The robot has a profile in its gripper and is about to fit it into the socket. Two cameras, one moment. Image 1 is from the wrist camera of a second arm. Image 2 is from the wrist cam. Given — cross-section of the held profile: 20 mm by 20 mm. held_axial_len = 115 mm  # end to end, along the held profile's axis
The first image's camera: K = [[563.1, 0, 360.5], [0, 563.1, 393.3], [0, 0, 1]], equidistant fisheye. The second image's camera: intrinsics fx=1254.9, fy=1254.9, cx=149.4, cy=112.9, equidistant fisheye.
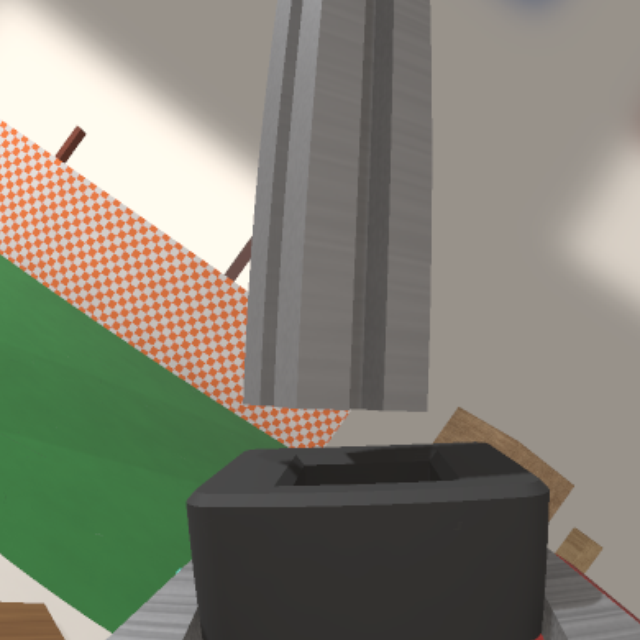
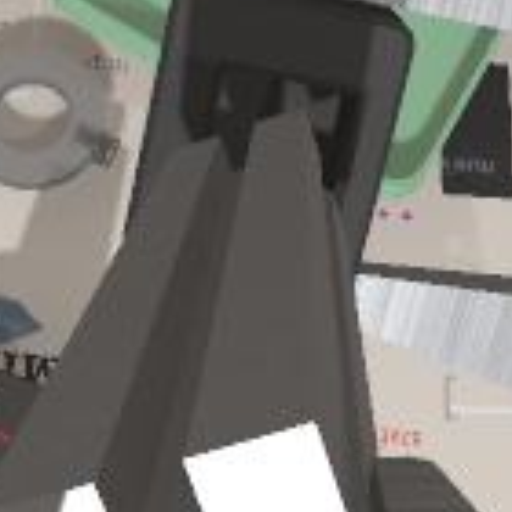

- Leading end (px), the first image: (330, 408)
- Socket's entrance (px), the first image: (367, 466)
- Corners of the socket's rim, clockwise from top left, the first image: (303, 456), (429, 451), (447, 478), (287, 483)
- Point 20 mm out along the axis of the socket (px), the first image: (362, 326)
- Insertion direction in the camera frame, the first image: [0.03, 1.00, 0.06]
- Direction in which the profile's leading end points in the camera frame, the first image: [-0.04, 1.00, -0.01]
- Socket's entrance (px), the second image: (277, 148)
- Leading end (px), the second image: (259, 194)
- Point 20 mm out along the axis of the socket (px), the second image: (283, 187)
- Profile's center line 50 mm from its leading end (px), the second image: (245, 294)
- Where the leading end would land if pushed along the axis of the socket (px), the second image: (258, 177)
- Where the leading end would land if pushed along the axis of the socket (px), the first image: (332, 464)
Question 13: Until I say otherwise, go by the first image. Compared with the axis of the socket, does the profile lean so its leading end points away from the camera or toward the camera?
Toward
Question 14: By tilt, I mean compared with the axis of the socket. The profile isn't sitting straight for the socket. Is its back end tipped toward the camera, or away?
Away
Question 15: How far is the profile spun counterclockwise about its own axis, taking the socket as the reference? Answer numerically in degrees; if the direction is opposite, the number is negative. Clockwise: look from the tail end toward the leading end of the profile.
31
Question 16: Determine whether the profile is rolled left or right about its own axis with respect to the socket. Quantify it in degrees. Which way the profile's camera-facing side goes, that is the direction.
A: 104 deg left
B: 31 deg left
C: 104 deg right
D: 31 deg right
D
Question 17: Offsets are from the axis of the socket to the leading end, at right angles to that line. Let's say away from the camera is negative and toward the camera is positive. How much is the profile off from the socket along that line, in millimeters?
-2.1 mm
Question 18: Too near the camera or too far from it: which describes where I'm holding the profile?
Too far from it.
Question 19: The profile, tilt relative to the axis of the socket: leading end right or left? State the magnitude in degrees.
Left, 4 deg
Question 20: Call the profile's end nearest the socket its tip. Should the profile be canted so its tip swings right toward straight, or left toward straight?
Right
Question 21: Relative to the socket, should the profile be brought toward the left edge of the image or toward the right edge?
It should be brought toward the right edge.
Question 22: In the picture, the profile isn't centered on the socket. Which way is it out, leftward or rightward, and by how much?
Leftward, 5.0 mm
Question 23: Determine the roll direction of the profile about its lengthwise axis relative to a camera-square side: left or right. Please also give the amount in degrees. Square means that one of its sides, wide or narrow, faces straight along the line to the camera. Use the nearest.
Right, 28 deg
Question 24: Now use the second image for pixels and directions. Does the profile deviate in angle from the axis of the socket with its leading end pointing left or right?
Right
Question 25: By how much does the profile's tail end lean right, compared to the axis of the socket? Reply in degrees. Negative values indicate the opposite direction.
-2
